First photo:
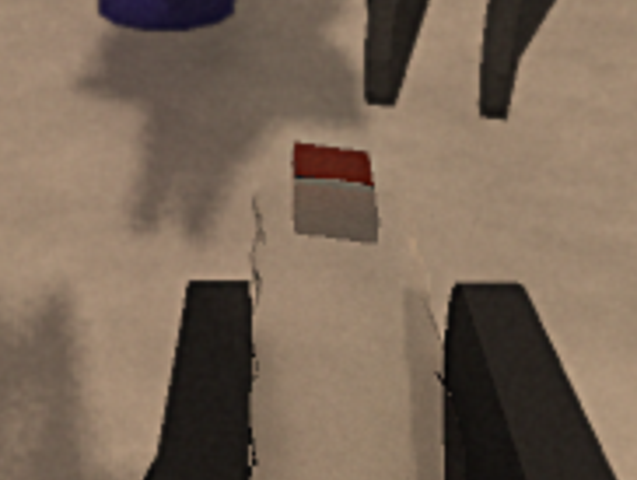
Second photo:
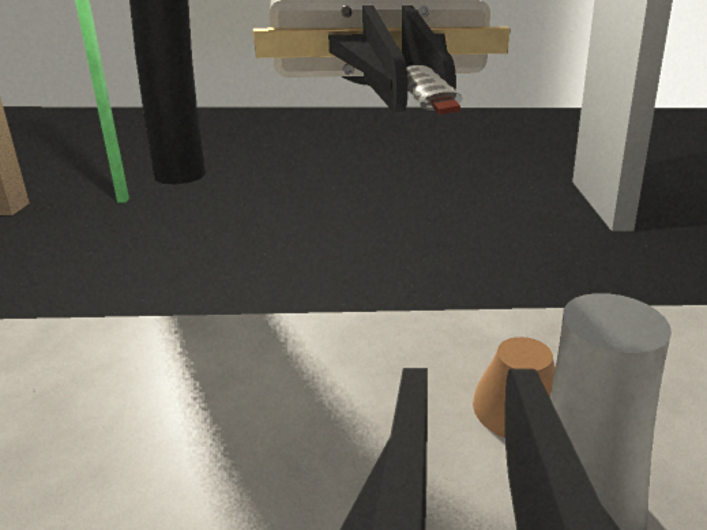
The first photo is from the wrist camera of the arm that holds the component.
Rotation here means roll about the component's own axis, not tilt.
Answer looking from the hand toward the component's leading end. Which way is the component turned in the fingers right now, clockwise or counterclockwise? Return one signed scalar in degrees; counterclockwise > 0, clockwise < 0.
-8
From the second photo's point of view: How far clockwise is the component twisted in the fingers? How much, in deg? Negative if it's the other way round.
-8
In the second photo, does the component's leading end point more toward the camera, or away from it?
toward
